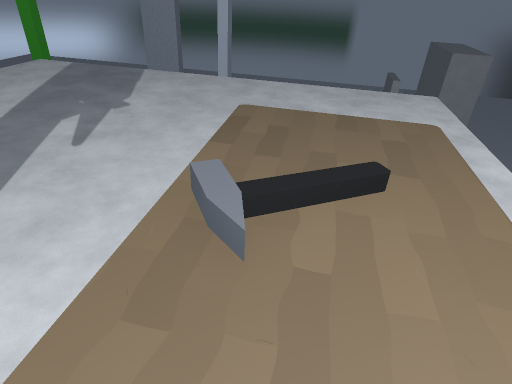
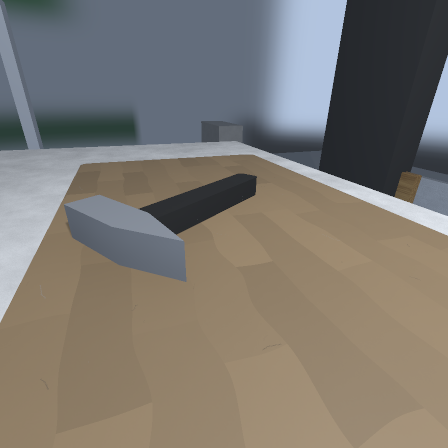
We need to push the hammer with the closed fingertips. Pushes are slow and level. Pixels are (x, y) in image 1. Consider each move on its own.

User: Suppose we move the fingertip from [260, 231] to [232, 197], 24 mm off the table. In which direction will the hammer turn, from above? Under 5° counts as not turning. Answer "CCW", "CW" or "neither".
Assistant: CW

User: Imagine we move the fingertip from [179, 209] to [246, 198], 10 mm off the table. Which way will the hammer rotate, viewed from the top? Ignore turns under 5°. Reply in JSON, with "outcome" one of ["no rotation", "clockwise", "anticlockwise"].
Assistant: {"outcome": "no rotation"}

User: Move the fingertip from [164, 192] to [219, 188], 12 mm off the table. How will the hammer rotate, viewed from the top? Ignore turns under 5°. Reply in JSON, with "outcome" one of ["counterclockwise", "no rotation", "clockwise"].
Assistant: {"outcome": "clockwise"}

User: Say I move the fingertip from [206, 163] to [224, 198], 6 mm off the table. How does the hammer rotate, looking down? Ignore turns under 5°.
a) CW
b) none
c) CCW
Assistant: b

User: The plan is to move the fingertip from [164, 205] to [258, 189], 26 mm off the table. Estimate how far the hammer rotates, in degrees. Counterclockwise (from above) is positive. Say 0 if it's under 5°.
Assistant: 44

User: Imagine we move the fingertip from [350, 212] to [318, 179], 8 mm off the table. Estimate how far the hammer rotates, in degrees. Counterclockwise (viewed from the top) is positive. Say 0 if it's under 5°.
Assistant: 19
